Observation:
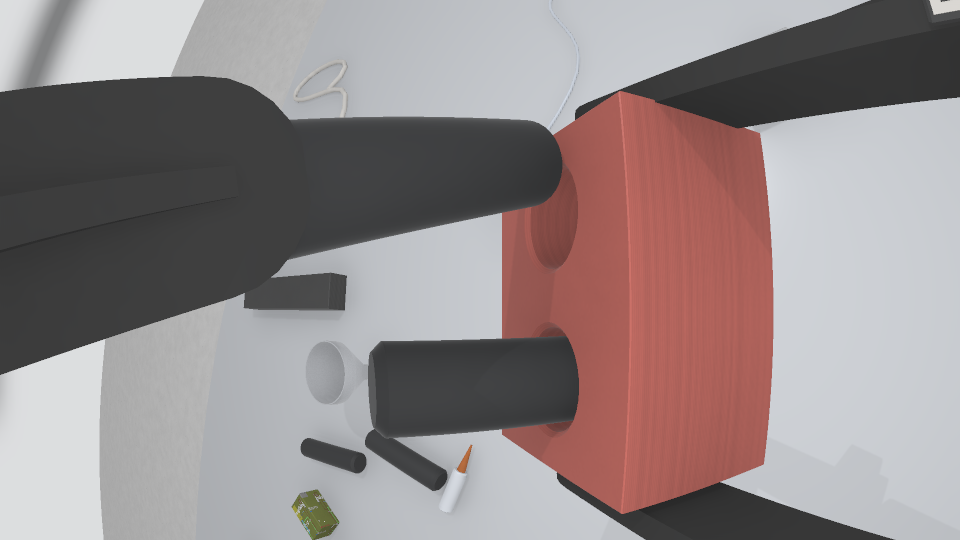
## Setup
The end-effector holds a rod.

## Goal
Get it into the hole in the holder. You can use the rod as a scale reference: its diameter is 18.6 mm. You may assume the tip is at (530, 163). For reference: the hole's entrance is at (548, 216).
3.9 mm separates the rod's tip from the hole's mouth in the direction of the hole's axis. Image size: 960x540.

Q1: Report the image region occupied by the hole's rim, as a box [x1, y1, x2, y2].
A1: [526, 164, 575, 268]
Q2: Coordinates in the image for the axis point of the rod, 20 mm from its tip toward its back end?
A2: (466, 168)
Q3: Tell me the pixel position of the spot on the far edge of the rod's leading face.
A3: (503, 164)
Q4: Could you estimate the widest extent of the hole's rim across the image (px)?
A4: 105
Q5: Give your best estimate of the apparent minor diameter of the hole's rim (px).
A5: 48
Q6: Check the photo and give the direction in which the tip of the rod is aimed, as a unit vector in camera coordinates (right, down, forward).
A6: [0.66, -0.22, 0.72]
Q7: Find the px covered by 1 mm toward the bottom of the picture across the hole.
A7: 4.7
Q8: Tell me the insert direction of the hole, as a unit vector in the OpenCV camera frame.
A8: [0.94, 0.02, 0.33]
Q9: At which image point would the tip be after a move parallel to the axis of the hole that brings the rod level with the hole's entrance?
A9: (546, 165)
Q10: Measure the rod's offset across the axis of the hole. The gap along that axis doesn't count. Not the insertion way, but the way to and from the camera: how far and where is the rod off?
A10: 3.1 mm too far from the camera
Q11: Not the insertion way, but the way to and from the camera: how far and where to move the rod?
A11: 3.1 mm closer to the camera
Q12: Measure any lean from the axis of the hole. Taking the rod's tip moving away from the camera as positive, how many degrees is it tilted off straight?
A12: 30.5°
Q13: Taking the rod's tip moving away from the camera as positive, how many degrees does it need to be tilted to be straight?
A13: -30.5°
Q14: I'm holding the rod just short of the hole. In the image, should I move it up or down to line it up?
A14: down
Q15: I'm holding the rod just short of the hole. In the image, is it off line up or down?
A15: up
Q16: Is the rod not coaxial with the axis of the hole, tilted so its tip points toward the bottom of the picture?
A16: No
